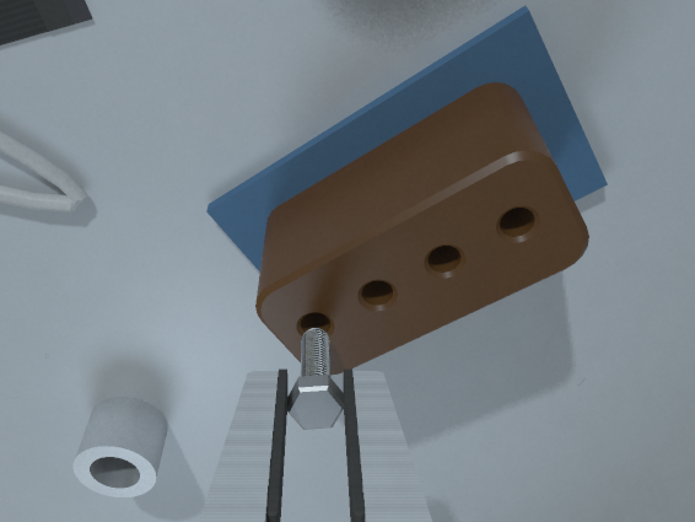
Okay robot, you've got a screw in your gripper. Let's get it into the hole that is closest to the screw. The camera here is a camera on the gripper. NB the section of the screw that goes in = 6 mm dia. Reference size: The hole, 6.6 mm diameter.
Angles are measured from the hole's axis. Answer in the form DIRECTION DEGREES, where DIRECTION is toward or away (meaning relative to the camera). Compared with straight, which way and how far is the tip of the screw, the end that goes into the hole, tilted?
away 12
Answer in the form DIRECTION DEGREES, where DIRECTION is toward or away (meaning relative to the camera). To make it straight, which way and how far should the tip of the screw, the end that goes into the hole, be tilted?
toward 12
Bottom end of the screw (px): (315, 339)
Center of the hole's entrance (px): (315, 326)
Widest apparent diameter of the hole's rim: 30 px
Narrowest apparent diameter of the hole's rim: 23 px
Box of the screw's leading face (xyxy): [302, 327, 329, 351]
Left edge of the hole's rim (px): (300, 326)
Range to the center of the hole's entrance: 15.2 cm
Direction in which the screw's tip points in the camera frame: [0.00, -0.49, 0.87]
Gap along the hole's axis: 3.9 mm
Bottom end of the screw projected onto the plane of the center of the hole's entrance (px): (315, 327)
